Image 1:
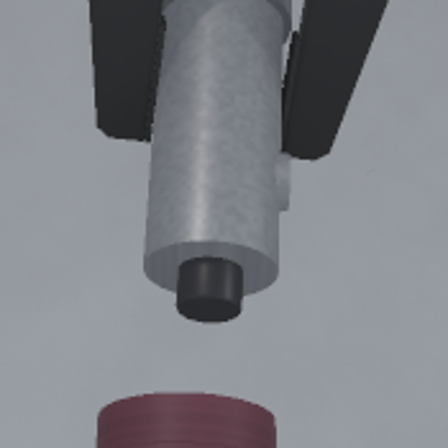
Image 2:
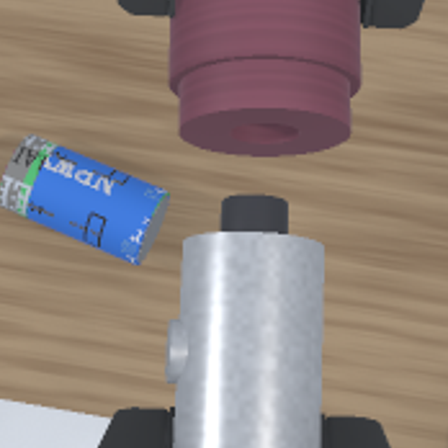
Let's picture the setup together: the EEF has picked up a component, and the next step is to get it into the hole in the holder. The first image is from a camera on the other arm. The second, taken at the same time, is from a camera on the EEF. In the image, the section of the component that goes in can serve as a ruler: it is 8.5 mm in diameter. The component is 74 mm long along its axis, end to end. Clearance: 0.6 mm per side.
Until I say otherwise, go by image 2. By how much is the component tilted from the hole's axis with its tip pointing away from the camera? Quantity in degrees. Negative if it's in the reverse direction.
-1.8
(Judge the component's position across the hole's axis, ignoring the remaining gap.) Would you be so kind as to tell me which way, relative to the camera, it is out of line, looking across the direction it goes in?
Toward the camera
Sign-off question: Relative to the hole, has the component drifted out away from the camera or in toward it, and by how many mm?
In toward the camera, 9.6 mm
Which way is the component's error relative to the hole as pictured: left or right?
Left
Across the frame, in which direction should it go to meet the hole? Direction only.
right
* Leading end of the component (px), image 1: (208, 310)
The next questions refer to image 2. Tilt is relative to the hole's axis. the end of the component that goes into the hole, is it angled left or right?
right
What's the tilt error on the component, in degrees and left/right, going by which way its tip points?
1.8° right
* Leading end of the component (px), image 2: (255, 201)
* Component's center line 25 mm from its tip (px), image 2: (247, 404)
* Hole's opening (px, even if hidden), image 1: (186, 420)
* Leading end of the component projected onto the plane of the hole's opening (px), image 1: (207, 398)
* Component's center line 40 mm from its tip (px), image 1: (220, 49)
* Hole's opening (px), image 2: (264, 133)
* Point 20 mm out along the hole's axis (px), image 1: (190, 277)
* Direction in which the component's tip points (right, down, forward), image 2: [0.04, -0.96, 0.28]
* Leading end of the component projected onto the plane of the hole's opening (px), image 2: (255, 112)
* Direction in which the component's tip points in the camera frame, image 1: [-0.06, 0.88, -0.47]
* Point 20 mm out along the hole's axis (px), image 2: (264, 281)
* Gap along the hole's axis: 11.6 mm
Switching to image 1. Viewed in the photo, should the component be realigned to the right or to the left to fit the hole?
Left
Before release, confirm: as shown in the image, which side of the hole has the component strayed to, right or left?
Right
